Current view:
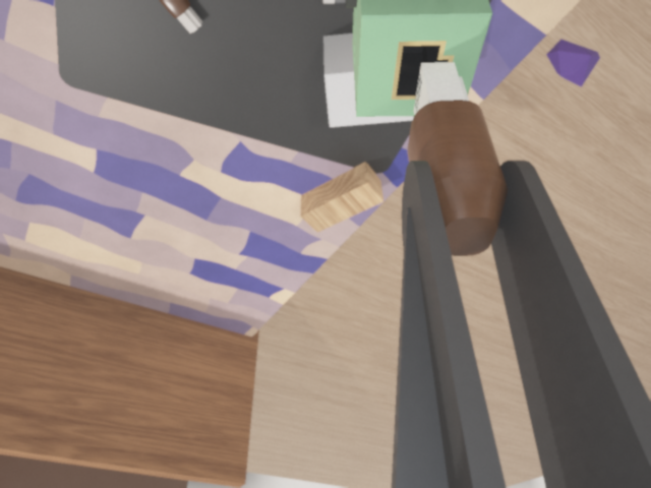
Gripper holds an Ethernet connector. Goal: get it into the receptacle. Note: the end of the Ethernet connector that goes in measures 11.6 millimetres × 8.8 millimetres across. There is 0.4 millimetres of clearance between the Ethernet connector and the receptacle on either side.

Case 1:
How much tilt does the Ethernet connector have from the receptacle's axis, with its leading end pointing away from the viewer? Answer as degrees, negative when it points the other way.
+4.8

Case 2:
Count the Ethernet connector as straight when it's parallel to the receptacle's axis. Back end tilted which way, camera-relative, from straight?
Toward the camera.

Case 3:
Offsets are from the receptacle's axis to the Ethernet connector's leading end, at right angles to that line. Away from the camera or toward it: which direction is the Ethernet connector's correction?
Toward the camera.

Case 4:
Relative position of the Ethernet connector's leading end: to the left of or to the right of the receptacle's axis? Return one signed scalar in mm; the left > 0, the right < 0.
-2.6
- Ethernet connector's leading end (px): (432, 87)
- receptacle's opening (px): (417, 71)
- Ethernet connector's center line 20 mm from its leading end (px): (447, 150)
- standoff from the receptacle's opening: 0.6 mm
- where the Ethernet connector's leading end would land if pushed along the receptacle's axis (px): (432, 85)
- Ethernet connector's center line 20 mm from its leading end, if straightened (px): (446, 157)
